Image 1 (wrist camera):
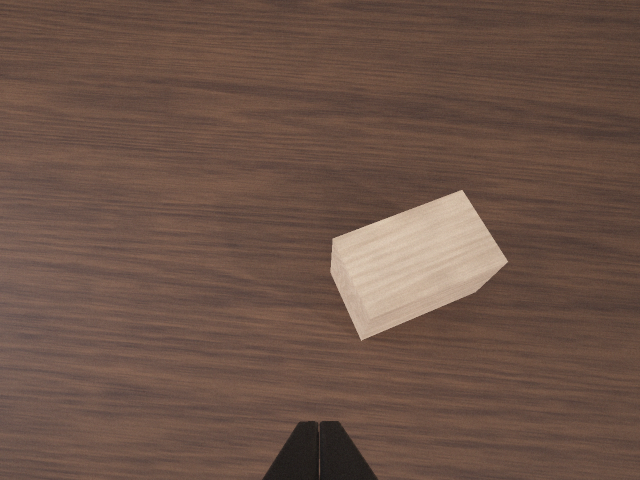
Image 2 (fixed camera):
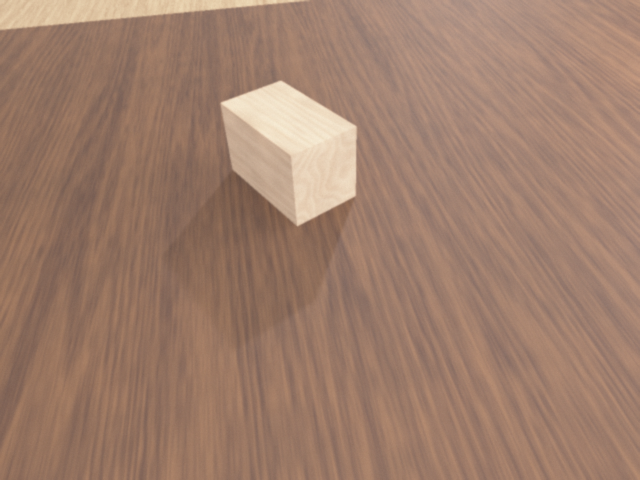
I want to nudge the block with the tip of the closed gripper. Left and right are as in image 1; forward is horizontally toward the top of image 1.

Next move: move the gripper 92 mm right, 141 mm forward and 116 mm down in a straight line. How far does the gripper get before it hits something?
About 180 mm
